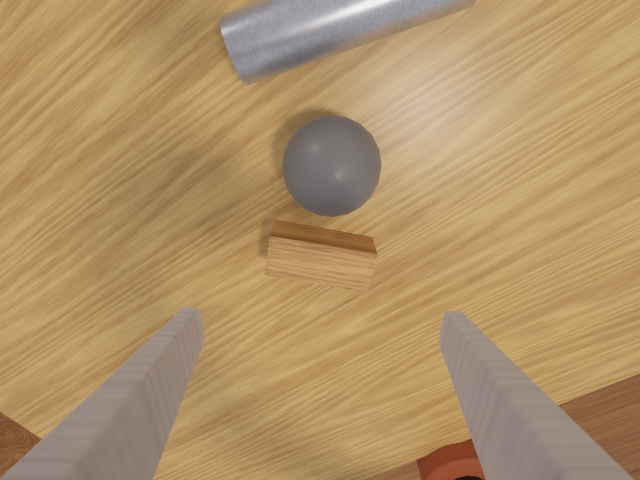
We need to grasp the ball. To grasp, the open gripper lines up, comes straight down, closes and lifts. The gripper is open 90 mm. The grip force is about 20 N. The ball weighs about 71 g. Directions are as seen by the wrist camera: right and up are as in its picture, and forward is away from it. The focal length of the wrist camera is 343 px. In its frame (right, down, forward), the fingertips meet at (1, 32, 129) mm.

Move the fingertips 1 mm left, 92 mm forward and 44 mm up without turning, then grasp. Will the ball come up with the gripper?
No.

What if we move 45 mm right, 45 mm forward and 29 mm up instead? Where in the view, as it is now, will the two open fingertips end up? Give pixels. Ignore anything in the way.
(320, 244) and (497, 246)

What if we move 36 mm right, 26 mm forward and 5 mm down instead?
(301, 320) and (500, 323)

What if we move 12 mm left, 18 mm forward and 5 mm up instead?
(188, 302) and (398, 305)

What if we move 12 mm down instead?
(202, 355) and (441, 358)

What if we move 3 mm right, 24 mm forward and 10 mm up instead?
(227, 289) and (429, 291)

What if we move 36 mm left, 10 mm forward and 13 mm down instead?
(123, 350) and (344, 353)

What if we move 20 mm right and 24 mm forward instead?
(265, 310) and (467, 313)
